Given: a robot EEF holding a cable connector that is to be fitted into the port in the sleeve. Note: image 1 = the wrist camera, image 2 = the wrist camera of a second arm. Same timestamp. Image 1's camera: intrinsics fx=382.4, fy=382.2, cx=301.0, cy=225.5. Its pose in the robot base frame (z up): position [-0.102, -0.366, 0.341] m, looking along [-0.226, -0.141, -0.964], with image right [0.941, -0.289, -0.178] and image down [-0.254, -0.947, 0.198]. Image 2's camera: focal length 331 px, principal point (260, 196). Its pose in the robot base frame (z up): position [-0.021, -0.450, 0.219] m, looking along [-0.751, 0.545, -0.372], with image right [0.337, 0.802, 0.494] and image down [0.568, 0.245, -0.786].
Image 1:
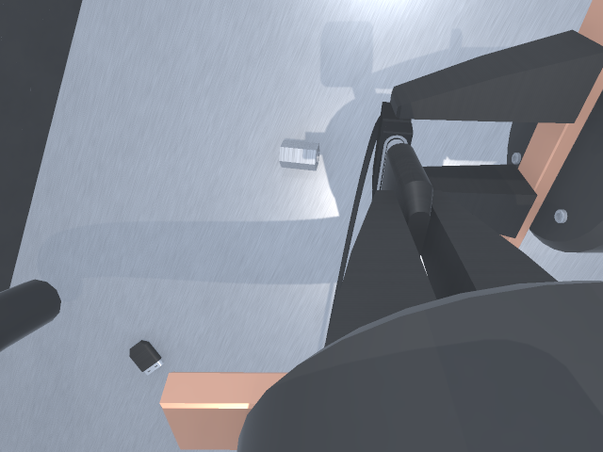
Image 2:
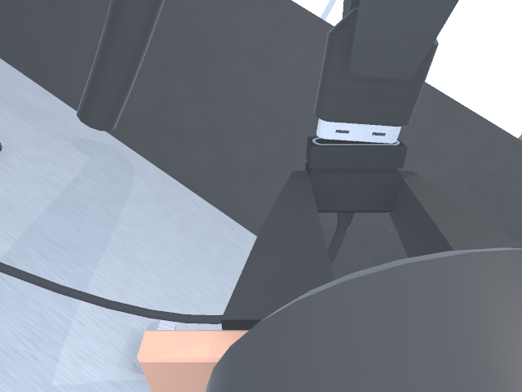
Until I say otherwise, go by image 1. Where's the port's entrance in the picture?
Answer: (391, 171)
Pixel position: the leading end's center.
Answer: (391, 173)
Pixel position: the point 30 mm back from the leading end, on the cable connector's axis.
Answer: (411, 229)
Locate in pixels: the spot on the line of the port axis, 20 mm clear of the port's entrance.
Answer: (392, 209)
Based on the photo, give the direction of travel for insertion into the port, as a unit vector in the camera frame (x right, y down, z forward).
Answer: [0.15, -0.66, 0.74]
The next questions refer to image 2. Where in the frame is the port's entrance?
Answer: (355, 141)
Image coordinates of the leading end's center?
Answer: (356, 137)
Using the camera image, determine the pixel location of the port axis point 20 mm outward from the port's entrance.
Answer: (365, 72)
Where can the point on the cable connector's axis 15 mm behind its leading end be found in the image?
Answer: (369, 89)
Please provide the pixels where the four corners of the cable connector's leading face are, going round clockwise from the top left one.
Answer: (315, 131), (392, 136), (397, 144), (318, 139)
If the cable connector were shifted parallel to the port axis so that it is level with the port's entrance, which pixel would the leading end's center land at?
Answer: (355, 141)
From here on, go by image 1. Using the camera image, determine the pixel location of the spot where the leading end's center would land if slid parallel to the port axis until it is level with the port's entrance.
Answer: (390, 171)
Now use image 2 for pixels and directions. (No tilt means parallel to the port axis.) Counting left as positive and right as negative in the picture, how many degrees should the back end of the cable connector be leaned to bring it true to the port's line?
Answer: 6°
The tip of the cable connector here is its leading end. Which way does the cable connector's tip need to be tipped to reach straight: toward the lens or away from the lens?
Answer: Toward the lens, by 7°.
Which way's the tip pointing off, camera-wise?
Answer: Away from the camera.
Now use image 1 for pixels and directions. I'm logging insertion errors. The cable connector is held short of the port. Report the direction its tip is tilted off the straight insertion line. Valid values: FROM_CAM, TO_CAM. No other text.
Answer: FROM_CAM
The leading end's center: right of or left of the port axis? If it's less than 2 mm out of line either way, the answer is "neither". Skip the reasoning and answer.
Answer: neither
